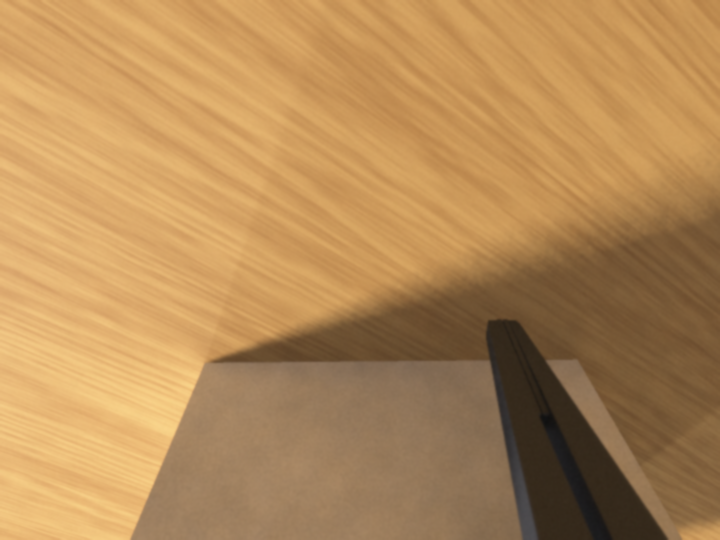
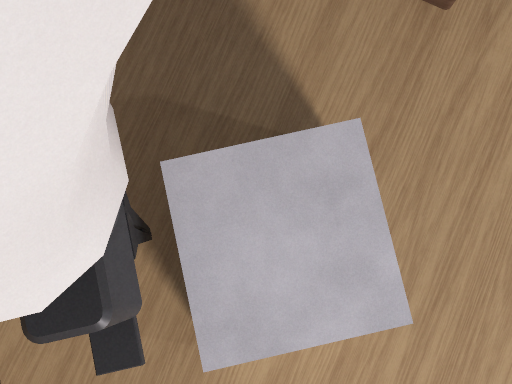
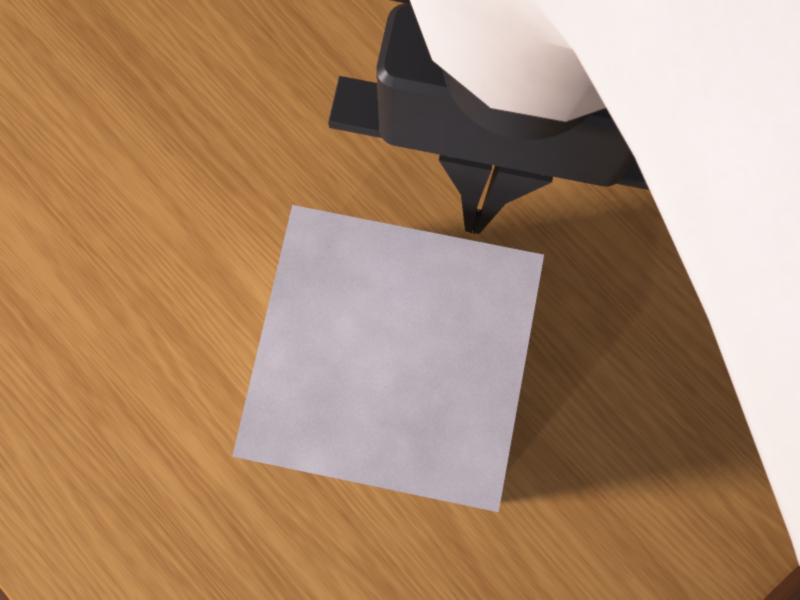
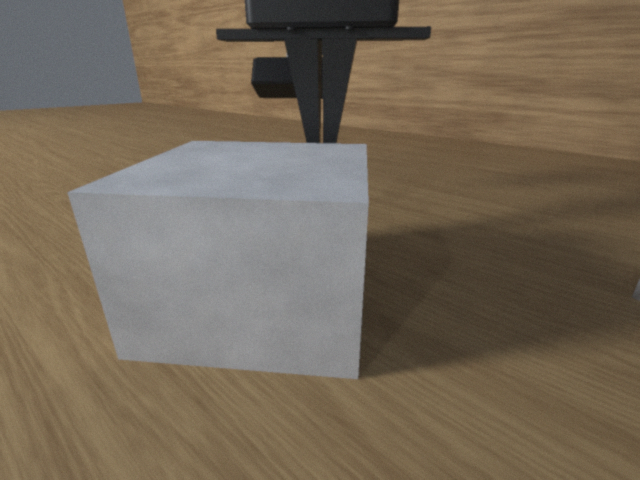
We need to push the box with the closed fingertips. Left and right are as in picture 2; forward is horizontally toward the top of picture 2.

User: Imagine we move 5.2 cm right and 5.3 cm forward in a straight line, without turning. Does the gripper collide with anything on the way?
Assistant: Yes
